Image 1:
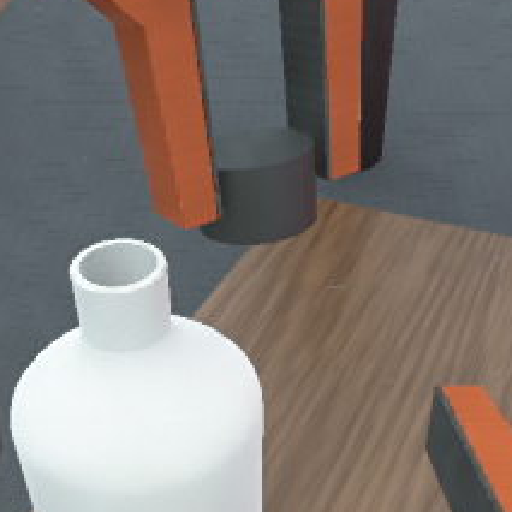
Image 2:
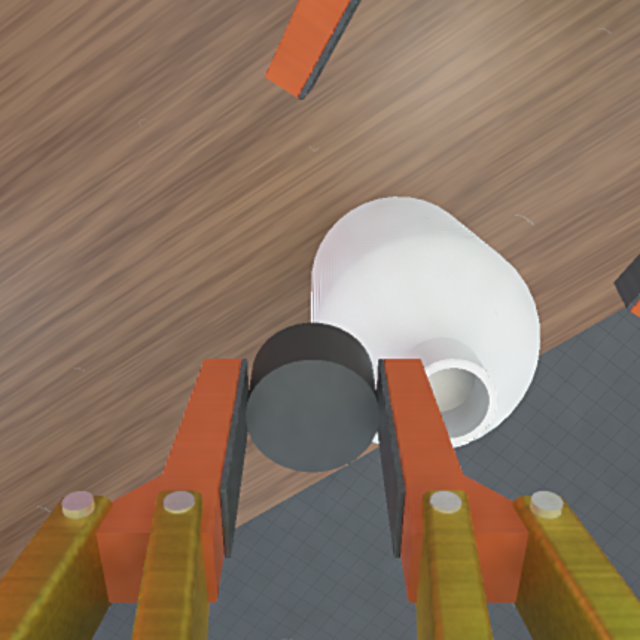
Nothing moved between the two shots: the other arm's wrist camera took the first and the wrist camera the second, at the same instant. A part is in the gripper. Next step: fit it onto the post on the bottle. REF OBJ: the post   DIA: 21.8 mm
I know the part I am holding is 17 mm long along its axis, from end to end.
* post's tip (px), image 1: x=118, y=264
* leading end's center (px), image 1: x=258, y=220
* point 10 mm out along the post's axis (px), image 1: x=112, y=225
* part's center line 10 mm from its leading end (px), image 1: x=253, y=178
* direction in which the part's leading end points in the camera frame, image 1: [0.12, 0.82, 0.56]
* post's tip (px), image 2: x=451, y=403
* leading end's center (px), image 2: x=312, y=376
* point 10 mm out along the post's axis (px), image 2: x=459, y=421
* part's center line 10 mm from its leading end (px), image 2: x=312, y=400
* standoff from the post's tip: 4 mm
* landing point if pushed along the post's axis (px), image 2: x=312, y=370
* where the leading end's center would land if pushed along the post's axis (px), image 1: x=258, y=237
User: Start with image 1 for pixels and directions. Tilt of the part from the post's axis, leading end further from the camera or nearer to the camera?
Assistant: nearer
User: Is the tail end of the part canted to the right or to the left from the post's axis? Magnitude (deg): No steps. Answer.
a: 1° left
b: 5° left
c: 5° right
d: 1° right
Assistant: b
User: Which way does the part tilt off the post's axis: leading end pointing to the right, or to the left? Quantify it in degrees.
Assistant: 5° right
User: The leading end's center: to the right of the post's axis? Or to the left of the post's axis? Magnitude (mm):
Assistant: 32 mm right
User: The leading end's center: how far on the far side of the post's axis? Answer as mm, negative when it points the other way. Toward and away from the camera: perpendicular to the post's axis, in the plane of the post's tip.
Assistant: +8
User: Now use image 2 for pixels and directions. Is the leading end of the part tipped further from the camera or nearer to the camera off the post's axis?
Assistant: nearer
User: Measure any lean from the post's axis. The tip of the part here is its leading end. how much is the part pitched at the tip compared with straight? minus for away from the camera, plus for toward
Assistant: +9°
